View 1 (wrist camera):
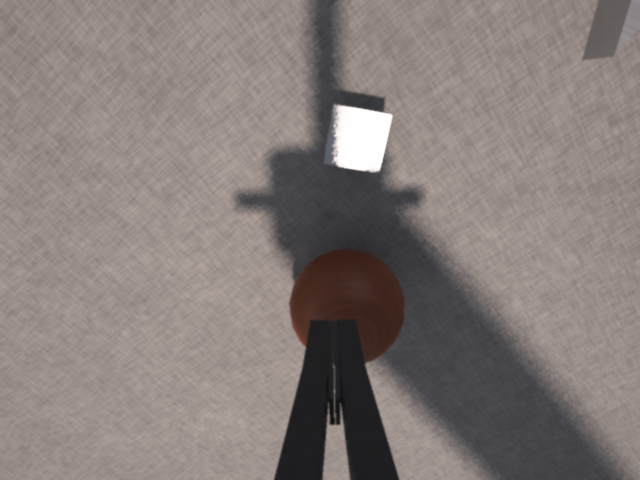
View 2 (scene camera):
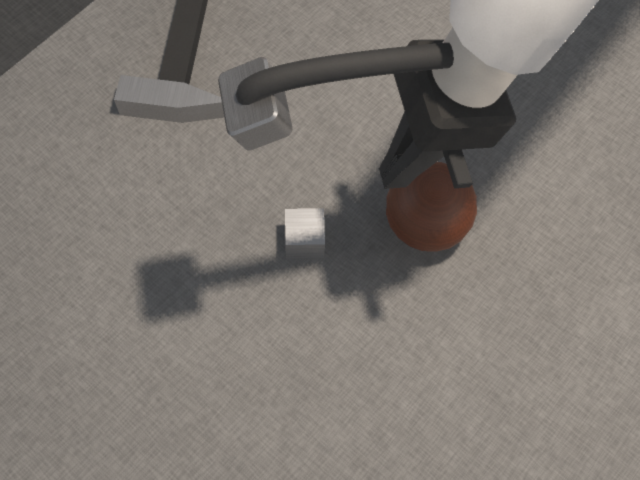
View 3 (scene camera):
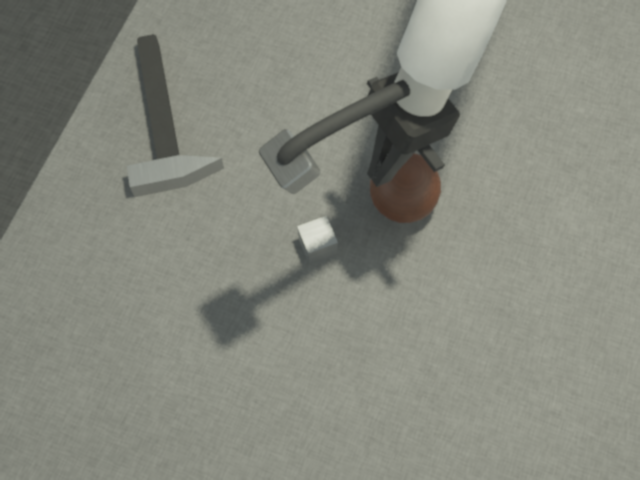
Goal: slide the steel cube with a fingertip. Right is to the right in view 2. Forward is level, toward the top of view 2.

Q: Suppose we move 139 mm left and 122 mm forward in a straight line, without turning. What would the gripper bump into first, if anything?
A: Nothing
